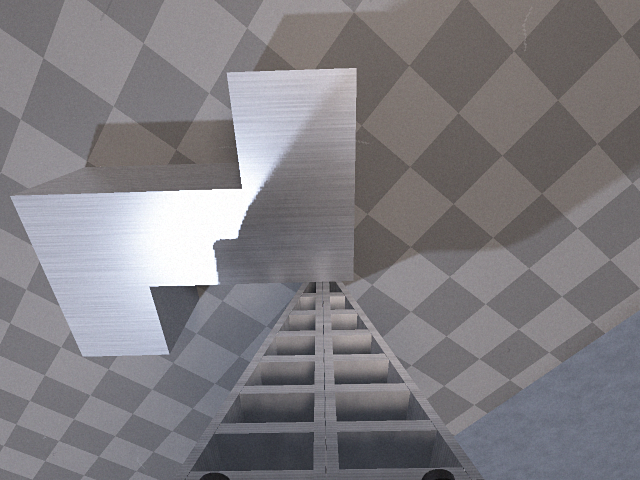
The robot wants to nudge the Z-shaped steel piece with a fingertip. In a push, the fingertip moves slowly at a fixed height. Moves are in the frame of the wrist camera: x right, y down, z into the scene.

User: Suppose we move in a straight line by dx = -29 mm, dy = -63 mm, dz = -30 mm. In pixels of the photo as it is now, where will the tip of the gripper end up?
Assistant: [229, 96]

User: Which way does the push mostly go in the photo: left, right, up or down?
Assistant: up

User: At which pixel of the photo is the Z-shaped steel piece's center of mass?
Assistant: [208, 219]

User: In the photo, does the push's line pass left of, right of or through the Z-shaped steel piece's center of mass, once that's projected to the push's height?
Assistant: Right of it

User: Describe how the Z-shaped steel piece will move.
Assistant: It slides, and turns counterclockwise by about 55° (seen from above).

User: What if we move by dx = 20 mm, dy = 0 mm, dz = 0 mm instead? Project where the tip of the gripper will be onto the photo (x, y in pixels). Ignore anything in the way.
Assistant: [371, 286]

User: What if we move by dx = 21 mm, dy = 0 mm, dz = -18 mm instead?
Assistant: [385, 293]
